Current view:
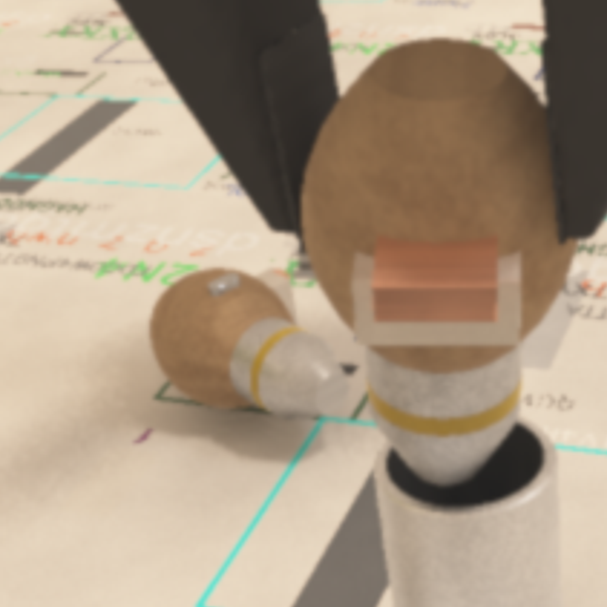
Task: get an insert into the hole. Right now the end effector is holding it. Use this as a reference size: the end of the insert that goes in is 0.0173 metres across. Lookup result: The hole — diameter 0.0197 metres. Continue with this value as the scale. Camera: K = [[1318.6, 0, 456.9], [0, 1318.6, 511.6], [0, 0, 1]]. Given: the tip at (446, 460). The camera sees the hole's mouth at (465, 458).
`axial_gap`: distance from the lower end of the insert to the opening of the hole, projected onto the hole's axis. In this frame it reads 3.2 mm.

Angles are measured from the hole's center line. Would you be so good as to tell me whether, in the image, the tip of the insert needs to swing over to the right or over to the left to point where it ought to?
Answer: It needs to swing 3.3° over to the right.
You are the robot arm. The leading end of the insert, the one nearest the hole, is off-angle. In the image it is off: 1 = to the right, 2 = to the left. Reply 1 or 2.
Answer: 2
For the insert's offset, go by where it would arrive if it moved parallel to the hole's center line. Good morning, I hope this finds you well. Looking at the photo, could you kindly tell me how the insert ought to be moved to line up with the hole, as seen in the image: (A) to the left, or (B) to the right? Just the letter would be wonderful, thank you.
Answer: B
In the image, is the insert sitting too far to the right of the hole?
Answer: No
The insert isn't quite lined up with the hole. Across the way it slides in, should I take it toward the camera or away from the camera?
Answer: away
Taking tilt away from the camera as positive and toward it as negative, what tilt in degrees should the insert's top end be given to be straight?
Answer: +6.1°
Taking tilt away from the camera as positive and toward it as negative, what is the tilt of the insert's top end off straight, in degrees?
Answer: -6.1°
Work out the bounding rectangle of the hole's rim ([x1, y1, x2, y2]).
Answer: [385, 412, 545, 508]
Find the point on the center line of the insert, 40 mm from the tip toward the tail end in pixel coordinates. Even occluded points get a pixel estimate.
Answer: (440, 154)
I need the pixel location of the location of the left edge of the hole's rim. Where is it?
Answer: (385, 465)
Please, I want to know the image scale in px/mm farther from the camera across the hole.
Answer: 4.8
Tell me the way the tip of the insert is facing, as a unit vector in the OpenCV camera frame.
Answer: [0.01, 0.71, 0.70]
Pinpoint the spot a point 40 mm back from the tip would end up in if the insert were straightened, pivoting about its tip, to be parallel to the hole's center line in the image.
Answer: (414, 136)
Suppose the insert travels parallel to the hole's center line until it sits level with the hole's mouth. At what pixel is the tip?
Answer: (448, 482)
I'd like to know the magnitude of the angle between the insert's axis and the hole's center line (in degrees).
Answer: 7.0°
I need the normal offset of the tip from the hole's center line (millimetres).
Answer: 5 mm
